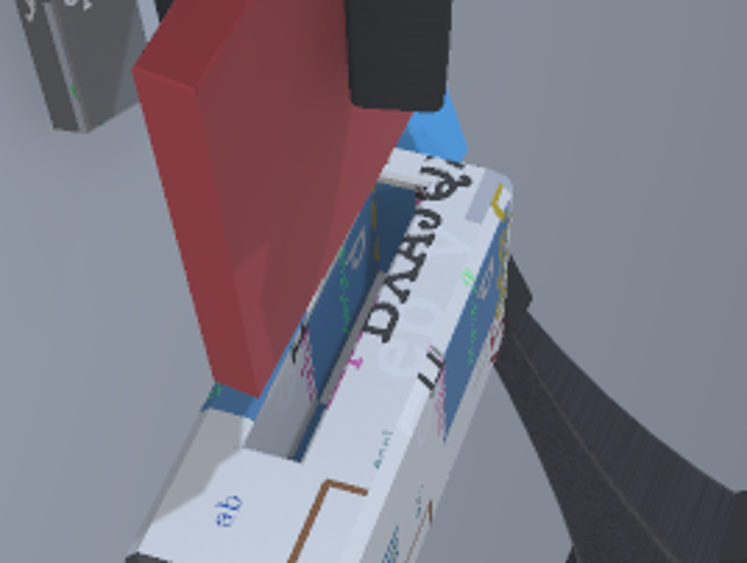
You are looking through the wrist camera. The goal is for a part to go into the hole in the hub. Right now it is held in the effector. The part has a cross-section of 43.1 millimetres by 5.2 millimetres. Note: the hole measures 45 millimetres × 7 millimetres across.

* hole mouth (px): x=339, y=306
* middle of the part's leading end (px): x=324, y=230
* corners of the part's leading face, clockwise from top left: x=384, y=75, x=426, y=90, x=258, y=399, x=213, y=381
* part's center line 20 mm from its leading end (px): x=312, y=95
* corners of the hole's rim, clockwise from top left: x=374, y=171, x=426, y=183, x=300, y=460, x=241, y=444
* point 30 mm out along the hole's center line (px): x=321, y=92
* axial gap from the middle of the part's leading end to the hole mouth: 14.6 mm
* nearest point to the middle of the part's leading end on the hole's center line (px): x=331, y=212
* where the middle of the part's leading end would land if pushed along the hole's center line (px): x=333, y=323
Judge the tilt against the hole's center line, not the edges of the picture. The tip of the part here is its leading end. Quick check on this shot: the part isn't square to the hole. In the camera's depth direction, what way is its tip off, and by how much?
Away from the camera, 9.2°
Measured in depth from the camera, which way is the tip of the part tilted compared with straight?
Away from the camera
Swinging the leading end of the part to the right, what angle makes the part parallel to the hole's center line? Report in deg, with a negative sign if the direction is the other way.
0.3
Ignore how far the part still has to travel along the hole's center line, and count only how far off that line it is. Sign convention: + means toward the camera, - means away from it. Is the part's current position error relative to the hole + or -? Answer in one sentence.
The error is +.
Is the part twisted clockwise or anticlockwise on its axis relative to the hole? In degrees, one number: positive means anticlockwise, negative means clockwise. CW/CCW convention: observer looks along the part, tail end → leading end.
-5.3
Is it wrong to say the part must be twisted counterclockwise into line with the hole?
No
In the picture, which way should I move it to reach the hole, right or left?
right
